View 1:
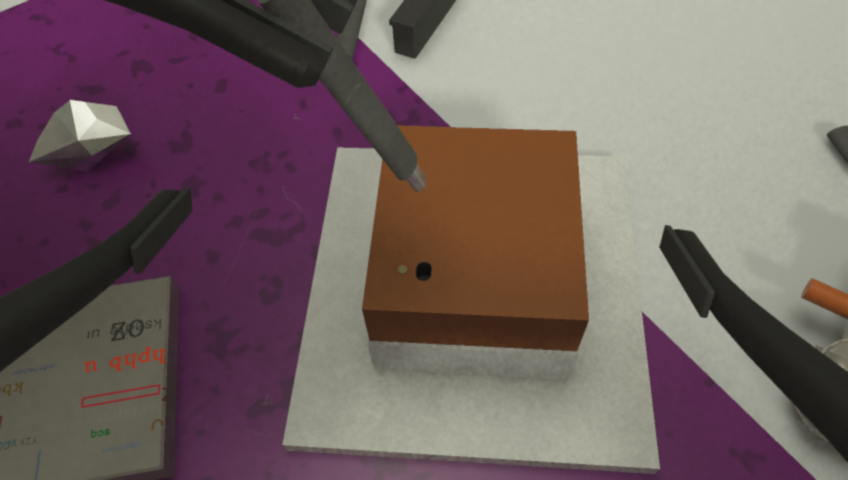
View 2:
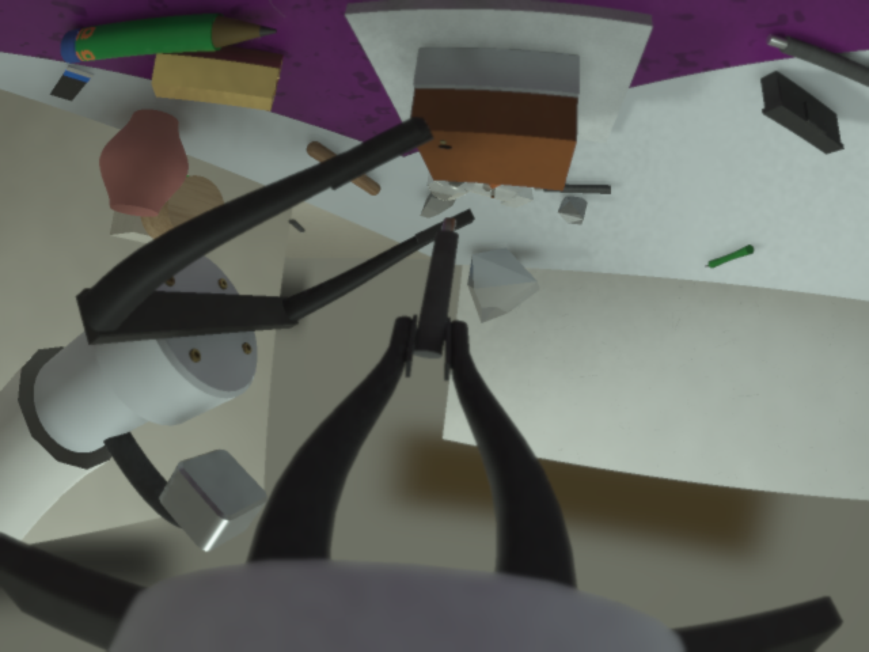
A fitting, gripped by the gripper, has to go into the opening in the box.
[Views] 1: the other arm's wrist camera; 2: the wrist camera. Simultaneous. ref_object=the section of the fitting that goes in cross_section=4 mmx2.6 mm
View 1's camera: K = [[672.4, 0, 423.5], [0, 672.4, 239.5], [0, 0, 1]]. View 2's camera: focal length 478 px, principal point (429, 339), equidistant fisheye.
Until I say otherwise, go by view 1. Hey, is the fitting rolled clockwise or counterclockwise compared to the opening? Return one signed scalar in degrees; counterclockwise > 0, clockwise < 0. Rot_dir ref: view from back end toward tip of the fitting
-2
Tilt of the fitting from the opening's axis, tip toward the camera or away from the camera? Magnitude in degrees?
Toward, 5 degrees
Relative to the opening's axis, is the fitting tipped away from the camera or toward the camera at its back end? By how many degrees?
Away, 5 degrees
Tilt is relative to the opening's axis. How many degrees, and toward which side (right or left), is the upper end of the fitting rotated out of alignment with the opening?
24° to the left
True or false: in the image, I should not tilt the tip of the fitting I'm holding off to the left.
False
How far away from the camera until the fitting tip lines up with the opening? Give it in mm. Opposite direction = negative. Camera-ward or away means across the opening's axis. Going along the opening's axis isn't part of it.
-4.1
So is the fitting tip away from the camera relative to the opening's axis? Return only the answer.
Yes
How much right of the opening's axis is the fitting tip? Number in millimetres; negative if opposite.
0.5
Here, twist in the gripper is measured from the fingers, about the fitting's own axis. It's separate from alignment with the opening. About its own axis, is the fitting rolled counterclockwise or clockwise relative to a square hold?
Counterclockwise
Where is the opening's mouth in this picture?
(423, 271)
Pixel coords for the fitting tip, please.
(420, 183)
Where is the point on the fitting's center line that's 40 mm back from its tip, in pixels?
(297, 17)
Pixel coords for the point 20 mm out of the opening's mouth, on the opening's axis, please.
(419, 217)
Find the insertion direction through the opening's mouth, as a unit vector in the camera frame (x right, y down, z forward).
[0.04, 0.54, 0.84]
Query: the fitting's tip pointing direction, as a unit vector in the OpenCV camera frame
[0.44, 0.53, 0.73]
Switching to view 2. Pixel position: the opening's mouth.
(445, 147)
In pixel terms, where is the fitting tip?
(449, 220)
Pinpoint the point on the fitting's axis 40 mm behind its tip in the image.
(430, 334)
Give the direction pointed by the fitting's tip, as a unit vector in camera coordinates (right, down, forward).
[0.15, -0.90, 0.40]
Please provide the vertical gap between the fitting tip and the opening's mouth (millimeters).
25.0 mm
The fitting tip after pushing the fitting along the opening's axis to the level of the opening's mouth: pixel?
(457, 147)
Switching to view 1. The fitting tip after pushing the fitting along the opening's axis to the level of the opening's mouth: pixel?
(424, 254)
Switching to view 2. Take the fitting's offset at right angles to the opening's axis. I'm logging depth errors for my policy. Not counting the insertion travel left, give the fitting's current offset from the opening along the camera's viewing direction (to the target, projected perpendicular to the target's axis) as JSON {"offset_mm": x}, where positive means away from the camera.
{"offset_mm": -0.8}
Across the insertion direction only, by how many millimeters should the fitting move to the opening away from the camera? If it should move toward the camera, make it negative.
+0.8 mm
